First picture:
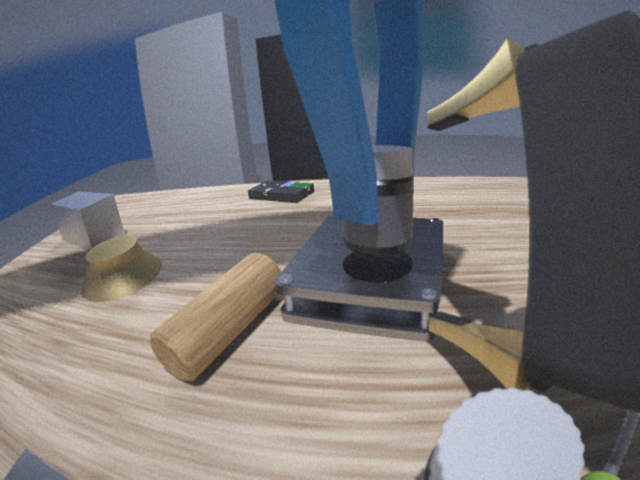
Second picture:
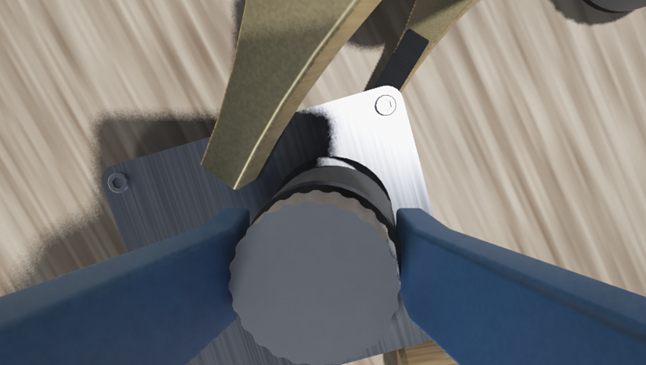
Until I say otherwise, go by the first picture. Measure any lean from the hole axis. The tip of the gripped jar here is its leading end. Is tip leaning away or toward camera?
toward

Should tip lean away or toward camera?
away

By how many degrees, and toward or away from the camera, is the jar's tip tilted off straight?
5 degrees, toward the camera.

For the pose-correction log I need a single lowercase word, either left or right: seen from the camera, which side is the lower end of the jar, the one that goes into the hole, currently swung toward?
left

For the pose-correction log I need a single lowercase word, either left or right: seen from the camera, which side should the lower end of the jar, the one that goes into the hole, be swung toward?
right
